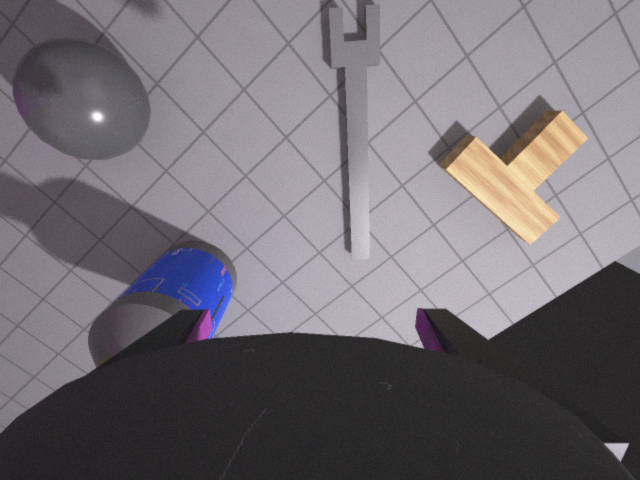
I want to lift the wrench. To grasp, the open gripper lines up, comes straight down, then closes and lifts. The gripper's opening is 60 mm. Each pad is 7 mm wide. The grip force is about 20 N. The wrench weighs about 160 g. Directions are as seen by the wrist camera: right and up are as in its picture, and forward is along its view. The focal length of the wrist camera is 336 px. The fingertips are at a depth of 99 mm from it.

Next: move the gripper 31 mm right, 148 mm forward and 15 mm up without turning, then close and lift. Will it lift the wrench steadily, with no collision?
No.

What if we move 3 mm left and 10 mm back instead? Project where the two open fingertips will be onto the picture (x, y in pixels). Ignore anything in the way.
(187, 327) and (415, 326)

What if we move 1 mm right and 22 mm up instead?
(215, 243) and (419, 242)

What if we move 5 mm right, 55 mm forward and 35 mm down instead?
(261, 366) and (392, 365)

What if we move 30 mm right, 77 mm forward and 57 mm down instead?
(316, 391) and (431, 391)

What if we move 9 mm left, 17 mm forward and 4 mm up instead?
(200, 293) and (373, 292)

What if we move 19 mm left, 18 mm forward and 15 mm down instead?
(172, 350) and (345, 349)
